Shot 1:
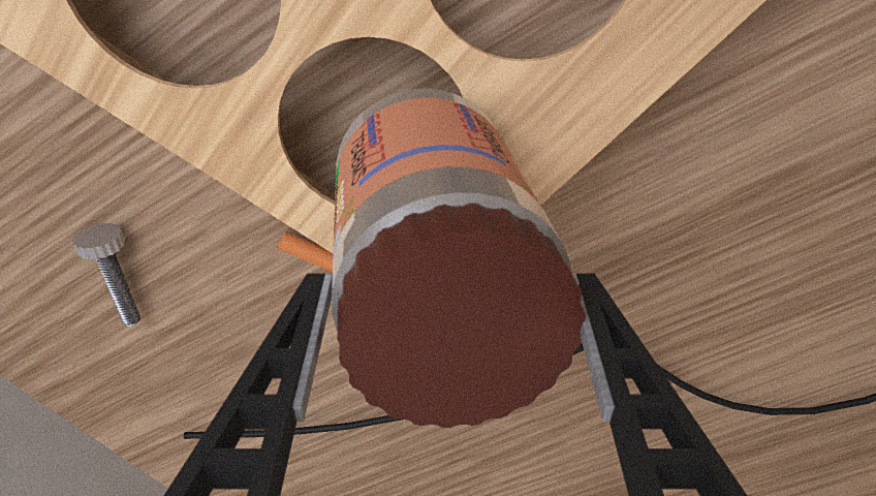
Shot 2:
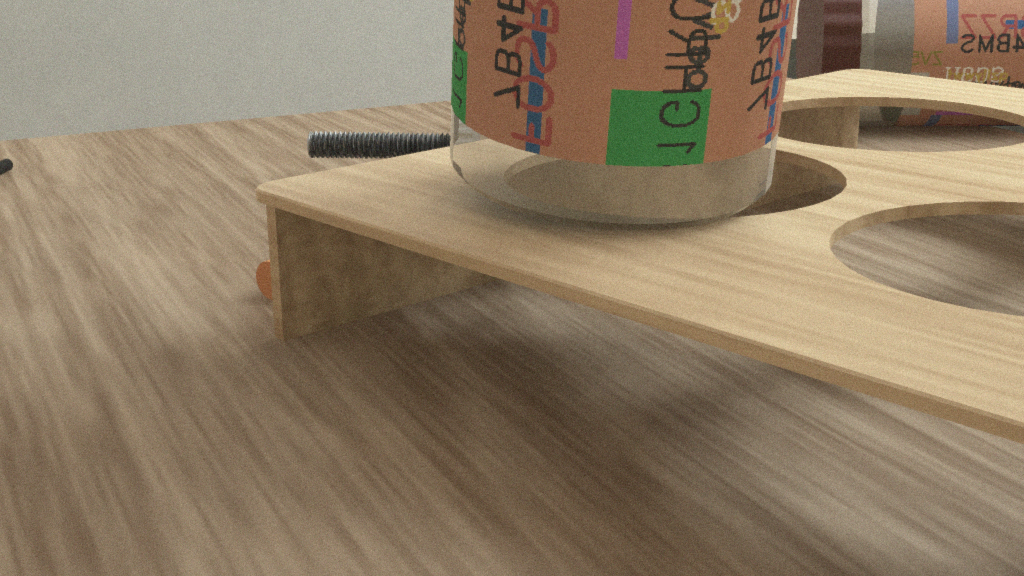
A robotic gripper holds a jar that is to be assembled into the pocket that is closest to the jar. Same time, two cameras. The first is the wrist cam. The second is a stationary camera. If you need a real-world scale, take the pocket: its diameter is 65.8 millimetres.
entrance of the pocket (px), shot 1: (374, 133)
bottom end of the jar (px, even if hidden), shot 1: (421, 169)
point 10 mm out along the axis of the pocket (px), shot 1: (371, 146)
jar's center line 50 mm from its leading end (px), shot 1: (439, 242)
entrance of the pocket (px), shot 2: (673, 174)
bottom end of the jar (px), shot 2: (609, 171)
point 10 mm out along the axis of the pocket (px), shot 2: (674, 123)
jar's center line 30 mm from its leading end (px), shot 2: (623, 8)
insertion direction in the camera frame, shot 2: [0.01, 0.95, 0.31]
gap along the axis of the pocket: 4.2 mm
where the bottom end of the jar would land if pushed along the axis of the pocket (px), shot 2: (609, 193)
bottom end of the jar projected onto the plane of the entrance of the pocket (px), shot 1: (421, 163)
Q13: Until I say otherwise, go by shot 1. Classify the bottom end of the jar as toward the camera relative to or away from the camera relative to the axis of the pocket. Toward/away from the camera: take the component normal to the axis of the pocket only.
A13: away
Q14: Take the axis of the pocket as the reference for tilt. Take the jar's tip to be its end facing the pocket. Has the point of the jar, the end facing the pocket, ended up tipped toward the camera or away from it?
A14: Away from it
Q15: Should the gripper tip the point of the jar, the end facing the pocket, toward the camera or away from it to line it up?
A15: Toward the camera
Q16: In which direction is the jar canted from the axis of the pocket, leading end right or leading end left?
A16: left
